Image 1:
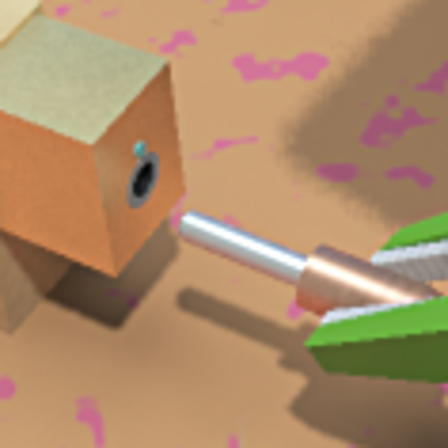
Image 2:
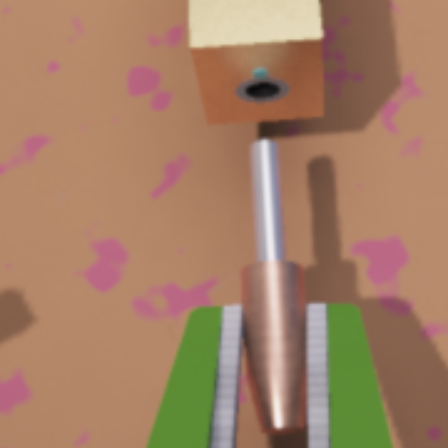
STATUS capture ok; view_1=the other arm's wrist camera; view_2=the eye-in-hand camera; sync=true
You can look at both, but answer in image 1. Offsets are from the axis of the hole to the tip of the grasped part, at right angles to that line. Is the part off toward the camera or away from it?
away
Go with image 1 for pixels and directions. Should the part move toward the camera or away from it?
toward
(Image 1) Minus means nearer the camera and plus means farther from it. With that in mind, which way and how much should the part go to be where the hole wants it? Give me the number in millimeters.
-3.5 mm
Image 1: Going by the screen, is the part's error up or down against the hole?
The error is down on the screen.
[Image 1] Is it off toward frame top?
No
